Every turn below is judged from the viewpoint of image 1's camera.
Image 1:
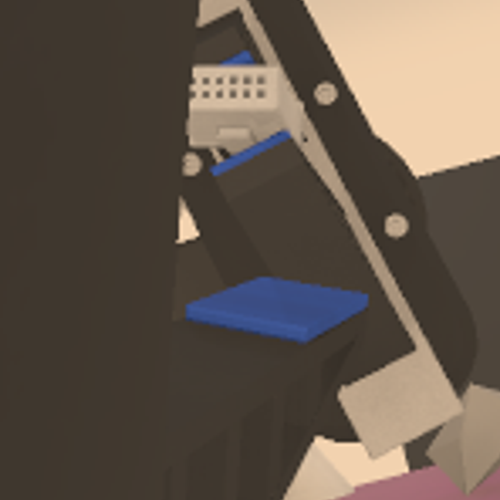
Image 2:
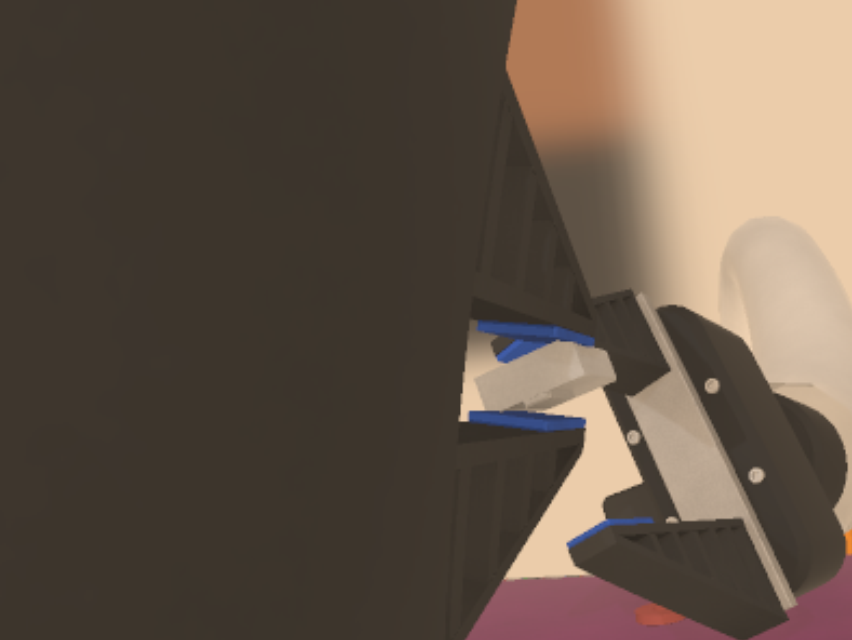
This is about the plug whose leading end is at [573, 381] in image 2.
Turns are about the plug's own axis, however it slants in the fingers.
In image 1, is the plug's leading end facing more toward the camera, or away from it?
Toward
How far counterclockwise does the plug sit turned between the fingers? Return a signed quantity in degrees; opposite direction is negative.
-28
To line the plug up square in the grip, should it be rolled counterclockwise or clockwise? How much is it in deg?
Counterclockwise, 28 degrees
